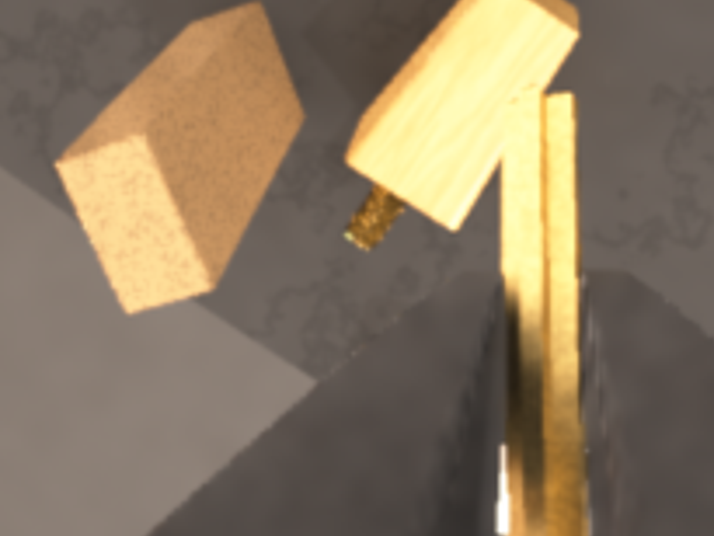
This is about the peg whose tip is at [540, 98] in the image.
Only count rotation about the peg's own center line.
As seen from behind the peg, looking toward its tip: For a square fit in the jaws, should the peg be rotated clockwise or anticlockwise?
clockwise
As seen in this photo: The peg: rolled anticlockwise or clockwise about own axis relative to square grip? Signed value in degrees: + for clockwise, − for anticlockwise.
-17
